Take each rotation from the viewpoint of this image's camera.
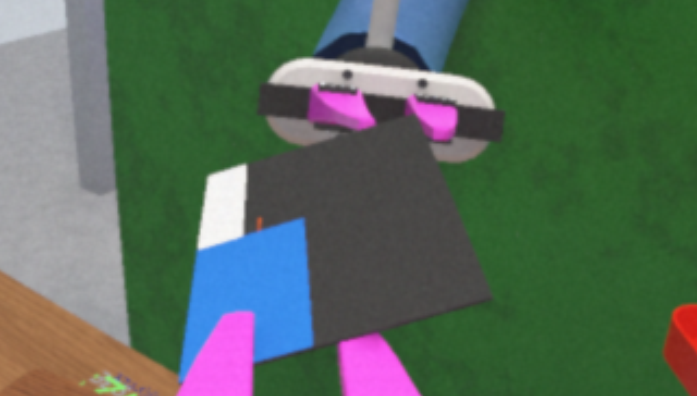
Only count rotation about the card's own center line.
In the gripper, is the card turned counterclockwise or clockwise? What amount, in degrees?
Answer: Counterclockwise, 19°
